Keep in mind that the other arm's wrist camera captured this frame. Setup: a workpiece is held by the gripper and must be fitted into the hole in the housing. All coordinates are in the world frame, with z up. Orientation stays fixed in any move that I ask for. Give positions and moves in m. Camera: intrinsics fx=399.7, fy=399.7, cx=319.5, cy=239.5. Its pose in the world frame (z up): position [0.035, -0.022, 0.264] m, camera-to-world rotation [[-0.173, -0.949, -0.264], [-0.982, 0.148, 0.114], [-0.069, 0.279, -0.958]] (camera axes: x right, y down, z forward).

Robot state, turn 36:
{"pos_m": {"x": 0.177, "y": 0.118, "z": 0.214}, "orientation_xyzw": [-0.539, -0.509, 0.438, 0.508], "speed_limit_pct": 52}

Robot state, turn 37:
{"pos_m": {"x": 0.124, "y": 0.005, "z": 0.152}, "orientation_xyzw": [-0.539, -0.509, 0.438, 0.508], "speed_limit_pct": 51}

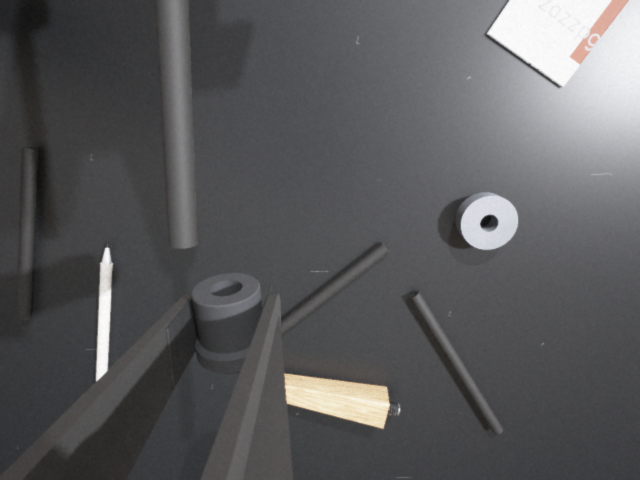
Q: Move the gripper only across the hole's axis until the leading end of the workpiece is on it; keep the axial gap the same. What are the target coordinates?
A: {"x": 0.123, "y": -0.005, "z": 0.151}
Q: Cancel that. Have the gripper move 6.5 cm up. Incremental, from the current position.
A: {"x": 0.000, "y": 0.000, "z": 0.065}
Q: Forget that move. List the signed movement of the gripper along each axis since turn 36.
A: {"x": -0.053, "y": -0.113, "z": -0.062}
